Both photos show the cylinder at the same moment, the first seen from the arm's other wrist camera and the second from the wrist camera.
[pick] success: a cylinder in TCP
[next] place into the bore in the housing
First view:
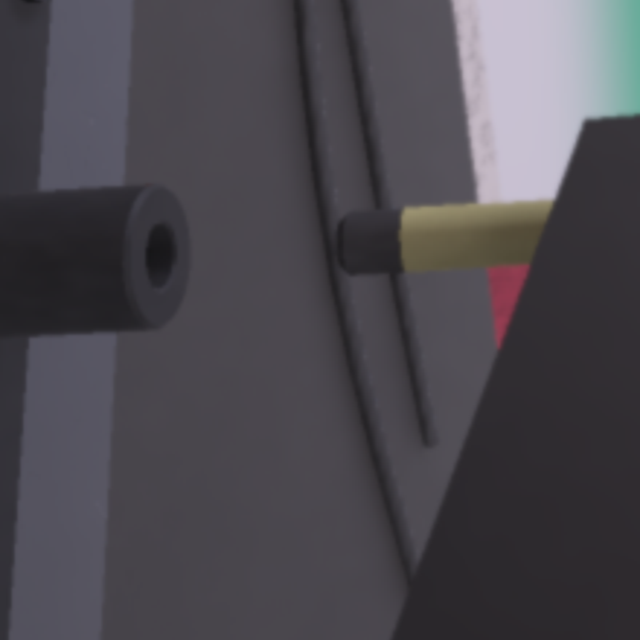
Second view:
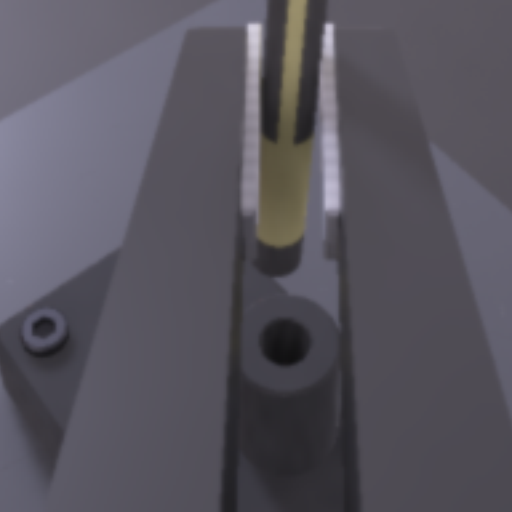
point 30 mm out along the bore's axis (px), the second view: (284, 159)
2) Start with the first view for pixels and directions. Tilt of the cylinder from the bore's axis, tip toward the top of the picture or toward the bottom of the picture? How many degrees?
0°
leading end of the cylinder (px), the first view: (341, 244)
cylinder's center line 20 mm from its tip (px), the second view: (287, 114)
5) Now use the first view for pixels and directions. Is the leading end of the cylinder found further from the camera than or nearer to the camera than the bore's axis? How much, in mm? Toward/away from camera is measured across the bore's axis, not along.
1 mm nearer
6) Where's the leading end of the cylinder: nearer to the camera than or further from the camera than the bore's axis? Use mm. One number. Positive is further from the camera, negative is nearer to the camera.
-1
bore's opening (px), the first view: (161, 255)
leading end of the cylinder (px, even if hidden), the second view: (275, 260)
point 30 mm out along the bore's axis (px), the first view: (520, 234)
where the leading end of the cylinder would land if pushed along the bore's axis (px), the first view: (155, 255)
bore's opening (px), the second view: (285, 341)
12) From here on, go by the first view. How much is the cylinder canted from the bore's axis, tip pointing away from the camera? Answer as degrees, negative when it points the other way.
-5
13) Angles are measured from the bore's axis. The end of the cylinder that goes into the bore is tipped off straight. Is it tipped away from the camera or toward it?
toward
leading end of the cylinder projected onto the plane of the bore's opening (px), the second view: (276, 348)
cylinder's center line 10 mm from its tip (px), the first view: (465, 236)
